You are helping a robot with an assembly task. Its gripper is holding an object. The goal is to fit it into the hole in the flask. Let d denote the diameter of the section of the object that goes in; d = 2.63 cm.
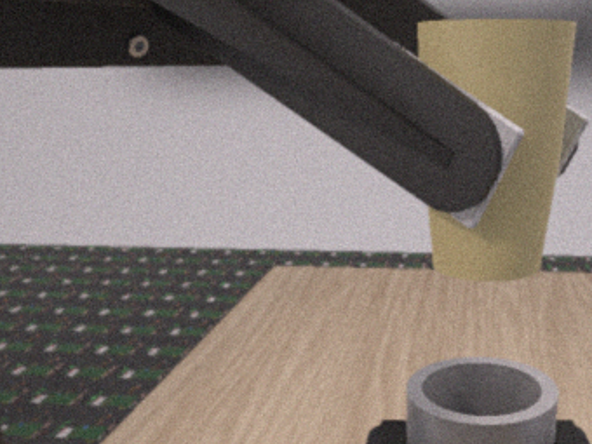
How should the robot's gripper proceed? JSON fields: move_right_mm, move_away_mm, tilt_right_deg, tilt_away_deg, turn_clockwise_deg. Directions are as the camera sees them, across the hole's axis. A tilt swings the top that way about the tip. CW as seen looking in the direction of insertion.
{"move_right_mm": 0.1, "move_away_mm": 0.0, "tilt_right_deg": 0, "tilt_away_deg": 0, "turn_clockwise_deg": 0}

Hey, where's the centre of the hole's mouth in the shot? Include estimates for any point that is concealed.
[481, 387]

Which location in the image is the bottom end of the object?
[486, 265]

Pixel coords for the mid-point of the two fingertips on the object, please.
[533, 172]

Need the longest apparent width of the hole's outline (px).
120 px

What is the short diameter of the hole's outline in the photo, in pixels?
53 px

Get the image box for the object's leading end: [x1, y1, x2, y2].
[433, 252, 539, 281]

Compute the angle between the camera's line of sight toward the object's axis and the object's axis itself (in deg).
74.1°

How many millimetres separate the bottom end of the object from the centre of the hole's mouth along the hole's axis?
27.8 mm

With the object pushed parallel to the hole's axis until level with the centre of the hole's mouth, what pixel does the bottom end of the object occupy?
[481, 387]
